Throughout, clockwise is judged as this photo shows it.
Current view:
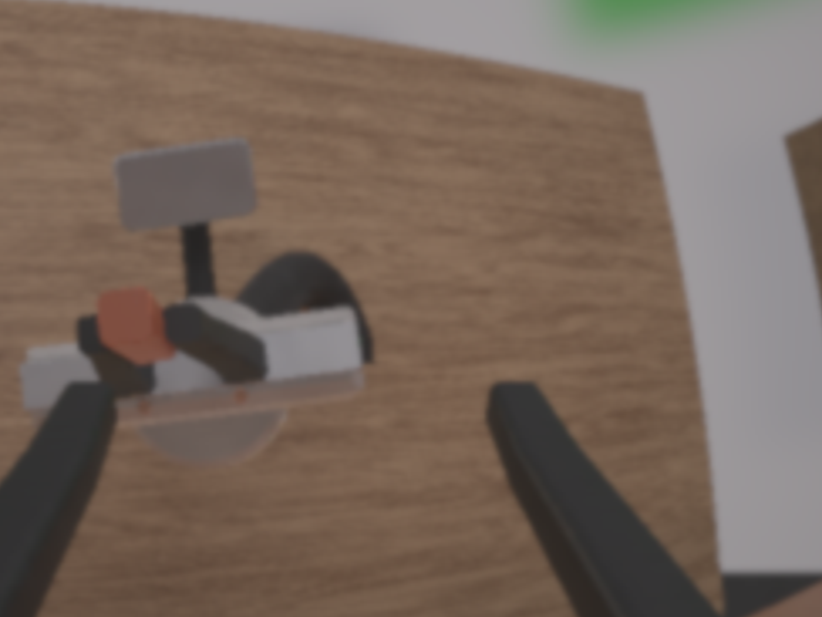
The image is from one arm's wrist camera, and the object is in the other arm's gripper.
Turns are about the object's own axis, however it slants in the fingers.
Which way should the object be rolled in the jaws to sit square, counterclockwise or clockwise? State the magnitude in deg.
0.5° clockwise
